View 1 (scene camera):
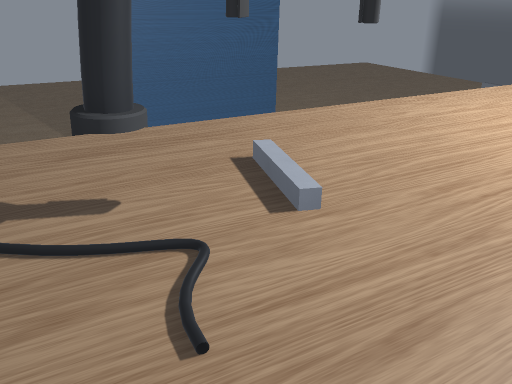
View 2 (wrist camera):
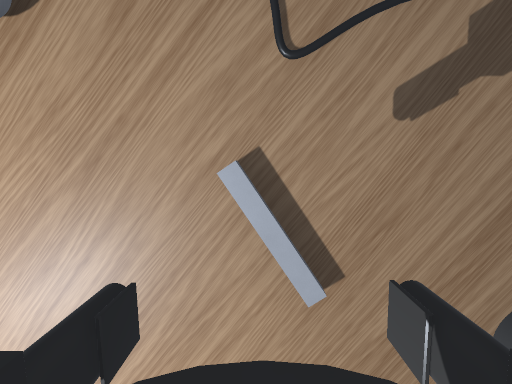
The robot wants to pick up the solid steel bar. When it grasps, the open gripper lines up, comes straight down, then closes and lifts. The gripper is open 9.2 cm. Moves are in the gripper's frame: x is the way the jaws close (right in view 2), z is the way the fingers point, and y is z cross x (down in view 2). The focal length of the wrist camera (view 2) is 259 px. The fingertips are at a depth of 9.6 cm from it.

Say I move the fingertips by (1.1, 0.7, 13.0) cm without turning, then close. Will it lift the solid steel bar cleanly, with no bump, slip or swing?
Yes.
